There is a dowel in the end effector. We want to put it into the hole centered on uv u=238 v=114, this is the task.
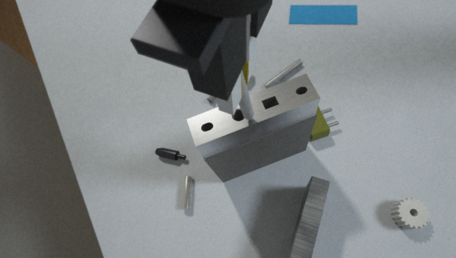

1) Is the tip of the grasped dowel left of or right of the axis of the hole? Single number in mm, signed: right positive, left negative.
7.5
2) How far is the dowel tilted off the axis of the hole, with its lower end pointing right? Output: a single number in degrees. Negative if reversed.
3
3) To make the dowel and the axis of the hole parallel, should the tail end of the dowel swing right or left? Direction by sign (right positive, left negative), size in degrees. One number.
3
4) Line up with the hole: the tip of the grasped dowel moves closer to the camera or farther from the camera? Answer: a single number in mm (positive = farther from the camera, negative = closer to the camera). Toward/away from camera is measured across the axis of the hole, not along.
5.7
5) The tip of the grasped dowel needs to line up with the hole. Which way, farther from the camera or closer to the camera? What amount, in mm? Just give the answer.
5.7 mm farther
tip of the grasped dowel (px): [249, 117]
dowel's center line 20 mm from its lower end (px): [245, 104]
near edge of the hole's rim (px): [240, 120]
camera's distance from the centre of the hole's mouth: 19.5 cm
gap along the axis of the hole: 2.5 mm
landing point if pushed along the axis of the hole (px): [249, 118]
